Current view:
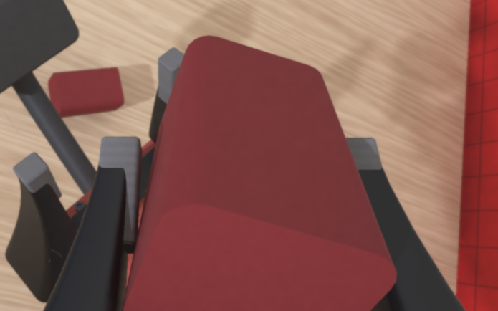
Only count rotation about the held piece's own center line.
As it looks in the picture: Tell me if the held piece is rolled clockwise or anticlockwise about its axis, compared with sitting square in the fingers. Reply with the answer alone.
Clockwise
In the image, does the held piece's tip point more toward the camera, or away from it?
Away
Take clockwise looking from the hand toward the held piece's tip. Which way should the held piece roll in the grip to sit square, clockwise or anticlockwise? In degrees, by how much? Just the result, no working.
Anticlockwise, 17 degrees
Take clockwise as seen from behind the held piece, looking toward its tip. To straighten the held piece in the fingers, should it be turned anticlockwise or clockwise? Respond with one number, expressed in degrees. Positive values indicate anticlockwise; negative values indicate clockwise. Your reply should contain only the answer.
+17
